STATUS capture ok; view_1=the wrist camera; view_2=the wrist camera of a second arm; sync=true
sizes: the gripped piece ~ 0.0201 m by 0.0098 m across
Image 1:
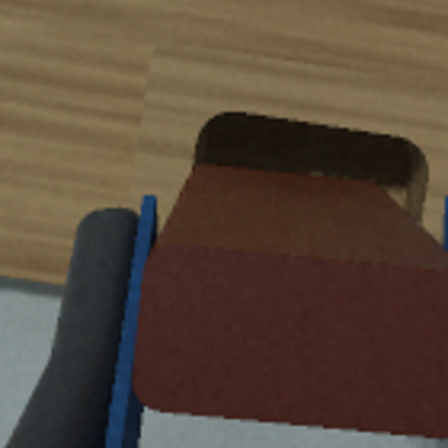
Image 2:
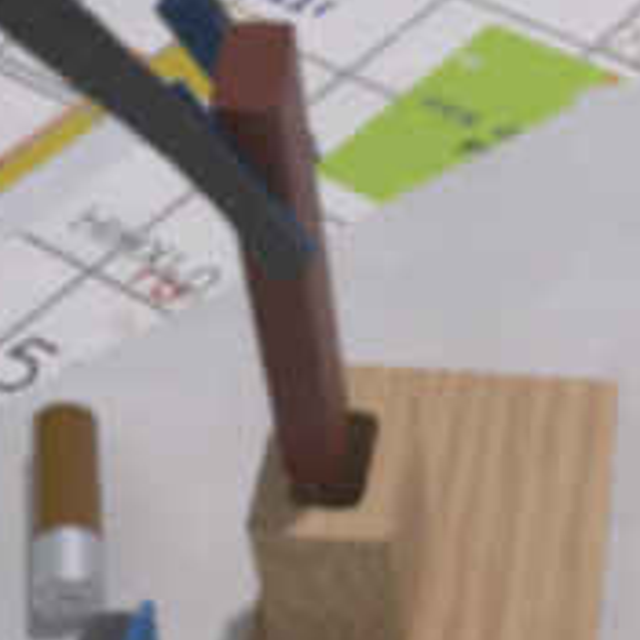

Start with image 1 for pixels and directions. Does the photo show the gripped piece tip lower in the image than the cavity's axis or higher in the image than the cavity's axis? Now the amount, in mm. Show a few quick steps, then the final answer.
Tip at (283, 221), cavity at (307, 190)
Gap along the axis ≈ 3.5 mm
Pushed straight in, it lands at (283, 218)
Its miss has a component of 28.0 px down in the image
Scale that way ≈ 9.75 px/mm
Offset = 28.0 / 9.75 = 2.9 mm
So: 2.9 mm lower
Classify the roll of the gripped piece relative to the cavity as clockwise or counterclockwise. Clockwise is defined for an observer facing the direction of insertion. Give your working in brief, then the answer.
Across its tip, its midline runs from (183, 211) to (382, 231)
Matched to the cavity, that would run from (184, 206) to (382, 236)
So it's rolled about 3° counterclockwise
So: counterclockwise
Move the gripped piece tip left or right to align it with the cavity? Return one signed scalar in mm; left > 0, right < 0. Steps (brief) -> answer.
Tip at (283, 221), cavity at (307, 190)
Gap along the axis ≈ 3.5 mm
Pushed straight in, it lands at (283, 218)
Its miss has a component of 24.2 px left
Scale that way ≈ 9.77 px/mm
Offset = 24.2 / 9.77 = 2.5 mm
So: -2.5
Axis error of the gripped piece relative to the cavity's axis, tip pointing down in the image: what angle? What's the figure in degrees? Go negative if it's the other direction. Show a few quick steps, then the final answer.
Tip at (283, 221)
50 mm back along its center line: (297, 281)
If it were straight, that would be at (281, 278)
The difference has a component of 3.3 px down in the image
At about 13.58 px/mm, that's 3.3 / 13.58 = 0.2 mm
Its rear end leans asin(0.2 / 50) = 0° that way
So: 0
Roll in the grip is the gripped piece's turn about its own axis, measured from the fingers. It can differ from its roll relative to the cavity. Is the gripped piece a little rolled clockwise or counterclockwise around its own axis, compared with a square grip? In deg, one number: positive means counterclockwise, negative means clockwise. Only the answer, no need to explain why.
-6
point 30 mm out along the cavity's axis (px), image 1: (311, 213)
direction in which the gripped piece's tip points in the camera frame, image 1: [-0.03, -0.04, 1.00]
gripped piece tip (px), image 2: (316, 435)
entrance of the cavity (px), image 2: (334, 458)
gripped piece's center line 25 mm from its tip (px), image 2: (299, 337)
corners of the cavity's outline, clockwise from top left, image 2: (308, 406), (382, 411), (362, 512), (283, 507)
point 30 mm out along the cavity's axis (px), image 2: (316, 337)
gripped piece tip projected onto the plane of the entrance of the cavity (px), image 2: (318, 448)
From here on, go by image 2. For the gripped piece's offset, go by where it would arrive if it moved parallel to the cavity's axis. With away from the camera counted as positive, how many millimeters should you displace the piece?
-2.8 mm
